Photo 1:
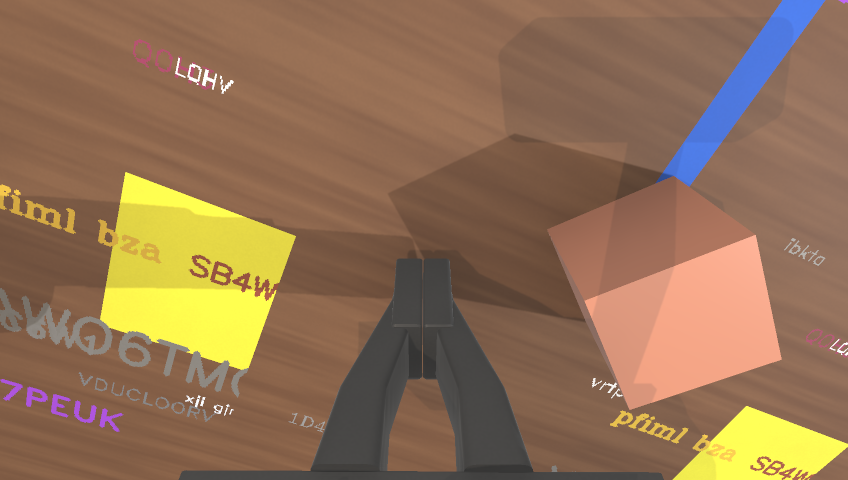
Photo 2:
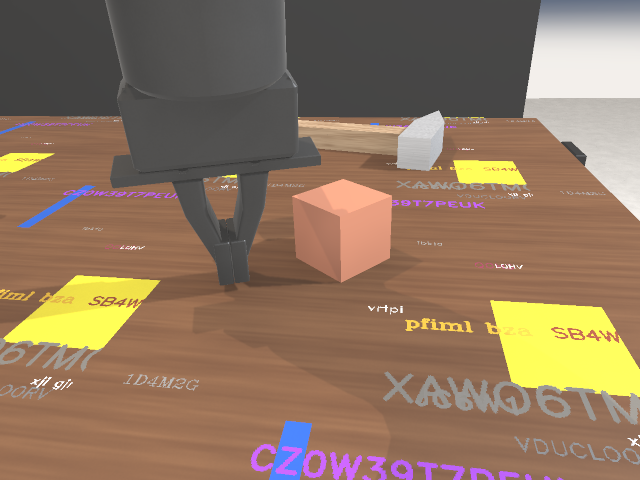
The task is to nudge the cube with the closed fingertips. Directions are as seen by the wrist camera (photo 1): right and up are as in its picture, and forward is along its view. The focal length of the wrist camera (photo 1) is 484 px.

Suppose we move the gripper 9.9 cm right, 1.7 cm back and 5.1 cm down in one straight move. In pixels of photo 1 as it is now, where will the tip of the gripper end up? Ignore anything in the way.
[754, 461]

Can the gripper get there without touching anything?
No.
